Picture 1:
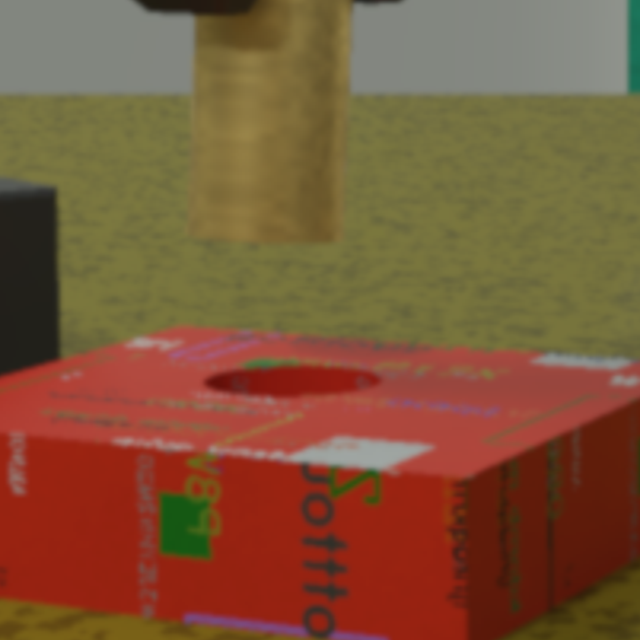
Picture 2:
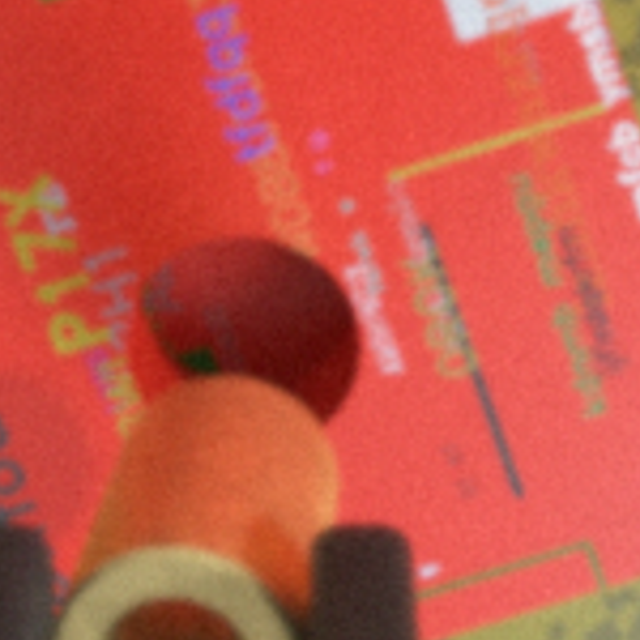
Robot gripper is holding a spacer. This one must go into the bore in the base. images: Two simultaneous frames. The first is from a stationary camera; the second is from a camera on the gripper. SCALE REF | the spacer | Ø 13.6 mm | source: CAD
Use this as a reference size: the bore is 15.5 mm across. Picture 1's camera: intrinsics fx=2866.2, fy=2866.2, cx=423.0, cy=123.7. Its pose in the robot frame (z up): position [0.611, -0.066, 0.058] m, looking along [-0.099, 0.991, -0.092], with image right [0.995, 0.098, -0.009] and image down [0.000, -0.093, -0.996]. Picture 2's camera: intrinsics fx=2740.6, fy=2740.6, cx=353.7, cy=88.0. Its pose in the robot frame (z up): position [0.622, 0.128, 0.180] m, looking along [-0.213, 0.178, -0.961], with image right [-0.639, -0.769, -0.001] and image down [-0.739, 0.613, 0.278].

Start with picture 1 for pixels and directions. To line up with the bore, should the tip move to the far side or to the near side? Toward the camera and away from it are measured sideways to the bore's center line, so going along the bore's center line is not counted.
Near side
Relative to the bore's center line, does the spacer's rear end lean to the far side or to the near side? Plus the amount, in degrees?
3 degrees to the far side
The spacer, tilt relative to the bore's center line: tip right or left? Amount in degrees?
3 degrees left
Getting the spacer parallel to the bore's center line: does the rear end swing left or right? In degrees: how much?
3 degrees left
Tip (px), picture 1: (265, 236)
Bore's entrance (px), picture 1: (292, 380)
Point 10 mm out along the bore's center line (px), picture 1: (291, 265)
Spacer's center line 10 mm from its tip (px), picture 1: (269, 121)
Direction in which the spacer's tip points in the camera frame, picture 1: [-0.04, 1.00, 0.04]
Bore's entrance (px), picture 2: (243, 347)
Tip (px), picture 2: (227, 479)
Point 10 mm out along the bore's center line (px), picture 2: (236, 407)
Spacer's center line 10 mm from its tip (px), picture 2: (207, 551)
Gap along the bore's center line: 0.0121 m
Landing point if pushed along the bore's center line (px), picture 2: (236, 403)
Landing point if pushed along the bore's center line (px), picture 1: (267, 374)
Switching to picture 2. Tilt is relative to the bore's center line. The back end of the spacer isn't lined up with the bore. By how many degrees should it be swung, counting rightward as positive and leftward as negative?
+4°
